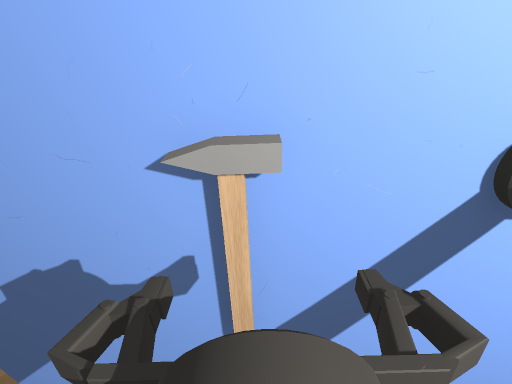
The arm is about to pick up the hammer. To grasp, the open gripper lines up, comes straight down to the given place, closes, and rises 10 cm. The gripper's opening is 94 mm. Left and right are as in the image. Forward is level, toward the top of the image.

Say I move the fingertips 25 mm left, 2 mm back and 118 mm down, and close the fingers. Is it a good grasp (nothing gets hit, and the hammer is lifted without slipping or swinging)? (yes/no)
yes

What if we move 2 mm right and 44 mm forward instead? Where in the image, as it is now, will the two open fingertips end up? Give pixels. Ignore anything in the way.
(163, 211) and (376, 203)

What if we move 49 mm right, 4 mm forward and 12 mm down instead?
(265, 263) and (439, 257)
